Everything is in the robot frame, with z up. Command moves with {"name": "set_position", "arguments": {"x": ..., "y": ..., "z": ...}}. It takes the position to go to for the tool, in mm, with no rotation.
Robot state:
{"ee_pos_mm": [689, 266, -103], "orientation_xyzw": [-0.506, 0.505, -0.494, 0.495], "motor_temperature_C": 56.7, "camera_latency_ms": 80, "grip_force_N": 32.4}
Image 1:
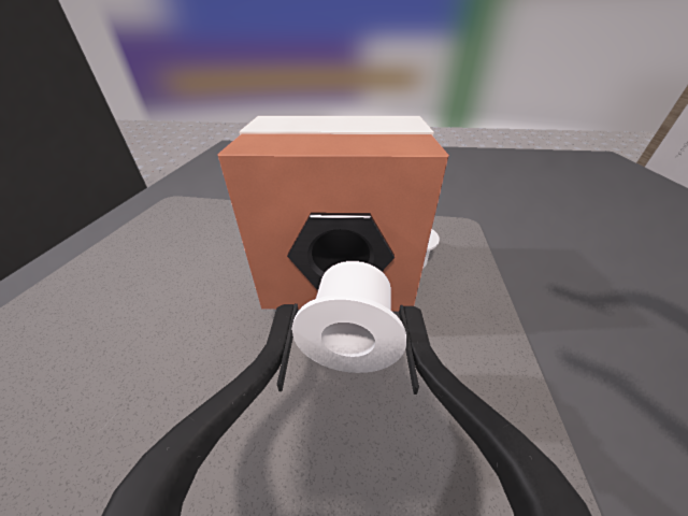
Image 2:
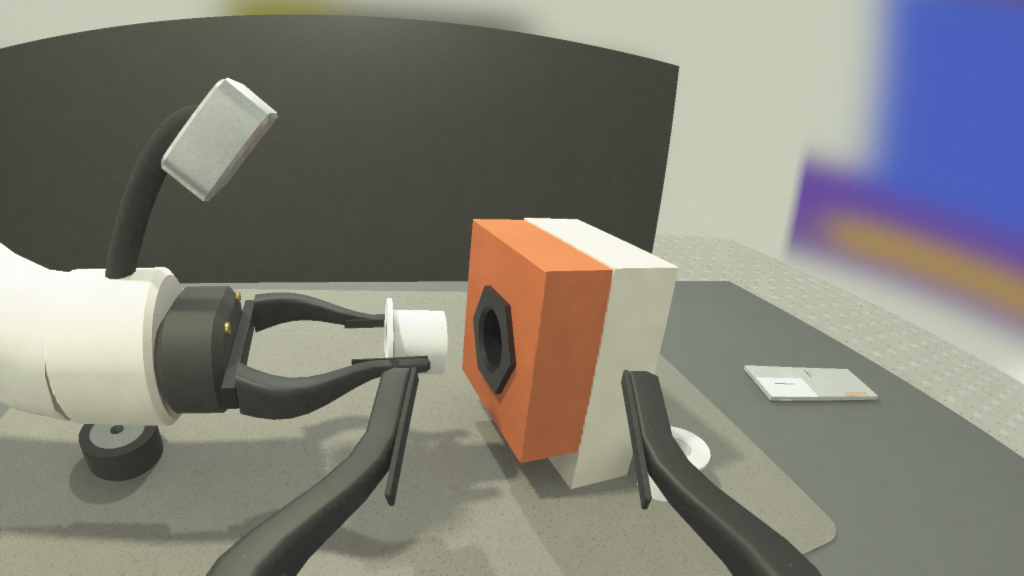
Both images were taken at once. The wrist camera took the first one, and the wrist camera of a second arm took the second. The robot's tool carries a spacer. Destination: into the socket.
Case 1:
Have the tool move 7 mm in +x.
{"name": "set_position", "arguments": {"x": 696, "y": 266, "z": -103}}
